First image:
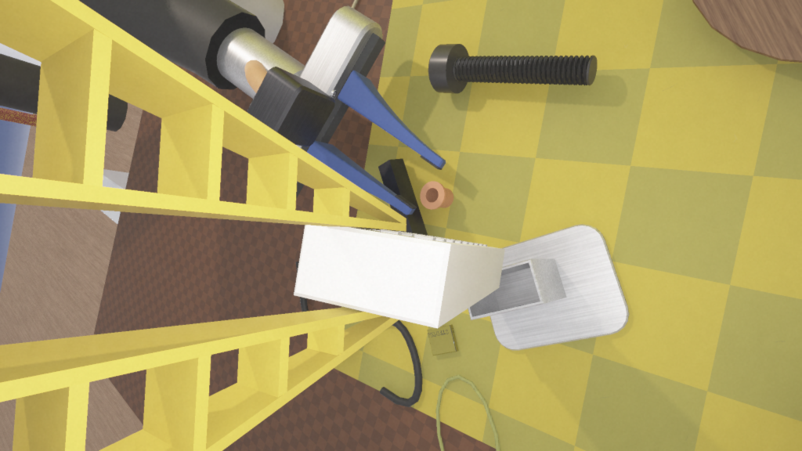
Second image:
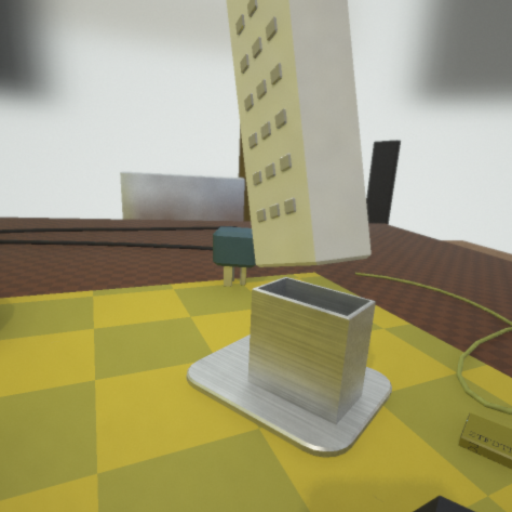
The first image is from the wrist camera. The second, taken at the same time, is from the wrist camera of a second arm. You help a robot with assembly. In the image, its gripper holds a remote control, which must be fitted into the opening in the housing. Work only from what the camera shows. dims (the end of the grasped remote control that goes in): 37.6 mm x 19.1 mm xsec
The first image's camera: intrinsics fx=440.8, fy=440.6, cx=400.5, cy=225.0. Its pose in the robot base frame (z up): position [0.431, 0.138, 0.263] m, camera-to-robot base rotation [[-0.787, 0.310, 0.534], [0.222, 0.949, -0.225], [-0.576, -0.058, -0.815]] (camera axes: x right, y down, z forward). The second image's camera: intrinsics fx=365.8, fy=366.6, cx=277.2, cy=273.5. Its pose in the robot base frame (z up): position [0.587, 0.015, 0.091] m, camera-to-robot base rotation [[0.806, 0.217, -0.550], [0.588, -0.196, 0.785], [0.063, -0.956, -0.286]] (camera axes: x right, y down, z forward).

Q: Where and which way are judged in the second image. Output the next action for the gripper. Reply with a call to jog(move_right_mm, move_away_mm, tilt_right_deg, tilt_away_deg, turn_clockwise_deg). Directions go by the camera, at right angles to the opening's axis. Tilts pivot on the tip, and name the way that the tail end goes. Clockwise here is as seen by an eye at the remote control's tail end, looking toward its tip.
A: jog(2.7, 18.6, 11, -12, -26)

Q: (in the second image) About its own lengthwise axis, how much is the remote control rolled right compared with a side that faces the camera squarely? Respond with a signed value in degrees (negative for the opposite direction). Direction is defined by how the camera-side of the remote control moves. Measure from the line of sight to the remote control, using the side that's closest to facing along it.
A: 33

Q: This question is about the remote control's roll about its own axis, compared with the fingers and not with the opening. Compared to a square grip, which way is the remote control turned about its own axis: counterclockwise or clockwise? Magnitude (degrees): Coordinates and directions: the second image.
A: Clockwise, 7°

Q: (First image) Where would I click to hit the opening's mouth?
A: [499, 290]

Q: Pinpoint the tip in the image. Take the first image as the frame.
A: [464, 261]

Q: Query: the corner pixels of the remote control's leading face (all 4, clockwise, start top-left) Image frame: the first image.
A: [433, 239], [502, 250], [497, 285], [428, 272]

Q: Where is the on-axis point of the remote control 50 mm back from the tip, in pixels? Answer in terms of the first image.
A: [441, 264]

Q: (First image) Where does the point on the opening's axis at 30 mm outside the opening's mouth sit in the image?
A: [473, 294]

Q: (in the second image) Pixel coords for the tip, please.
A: [307, 263]

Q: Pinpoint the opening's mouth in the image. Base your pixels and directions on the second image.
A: [312, 294]

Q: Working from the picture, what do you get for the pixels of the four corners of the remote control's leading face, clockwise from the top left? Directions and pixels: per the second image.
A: [260, 267], [301, 261], [366, 258], [317, 265]

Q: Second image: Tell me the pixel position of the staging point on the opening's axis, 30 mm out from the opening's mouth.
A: [320, 215]

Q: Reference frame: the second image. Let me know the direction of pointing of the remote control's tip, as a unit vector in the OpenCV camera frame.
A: [0.11, 0.99, 0.06]

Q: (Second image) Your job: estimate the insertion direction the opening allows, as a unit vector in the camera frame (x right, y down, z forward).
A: [-0.06, 0.96, 0.29]

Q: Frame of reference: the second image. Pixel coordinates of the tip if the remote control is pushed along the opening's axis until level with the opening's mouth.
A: [303, 312]

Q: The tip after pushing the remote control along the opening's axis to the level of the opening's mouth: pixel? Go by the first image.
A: [479, 261]

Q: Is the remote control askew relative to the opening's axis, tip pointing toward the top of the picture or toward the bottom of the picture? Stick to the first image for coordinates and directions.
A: Up

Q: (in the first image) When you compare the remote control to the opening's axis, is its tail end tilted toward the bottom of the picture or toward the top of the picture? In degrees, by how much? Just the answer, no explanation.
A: Down, 2°
